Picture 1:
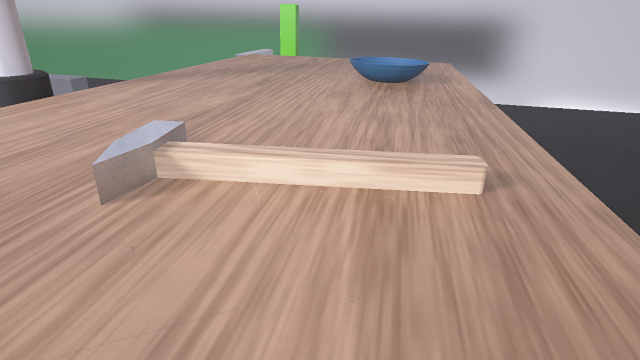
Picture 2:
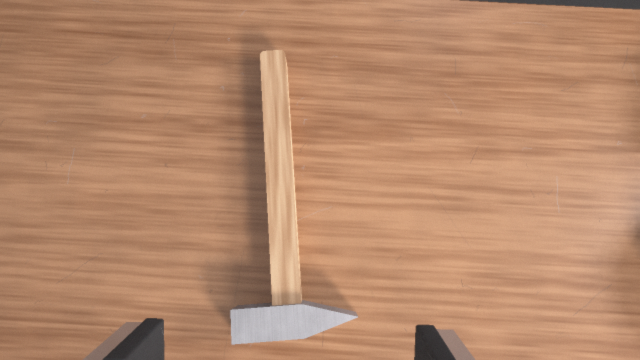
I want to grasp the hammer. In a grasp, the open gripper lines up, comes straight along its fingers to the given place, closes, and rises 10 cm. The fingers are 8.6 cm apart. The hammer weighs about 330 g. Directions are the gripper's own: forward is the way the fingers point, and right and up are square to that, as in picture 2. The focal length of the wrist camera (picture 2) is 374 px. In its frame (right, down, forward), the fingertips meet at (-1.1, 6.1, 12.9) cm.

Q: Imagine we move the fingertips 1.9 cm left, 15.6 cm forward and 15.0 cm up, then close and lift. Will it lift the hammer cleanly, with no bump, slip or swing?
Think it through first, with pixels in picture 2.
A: Open fingertips: (226, 42) and (343, 45)
Their height above the table: 4.8 cm
Way in: clear.
Between the pads: nothing. They close 2.9 cm short of it.
Answer: No.

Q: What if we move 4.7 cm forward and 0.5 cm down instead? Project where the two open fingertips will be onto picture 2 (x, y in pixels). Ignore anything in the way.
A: (207, 311) and (388, 315)
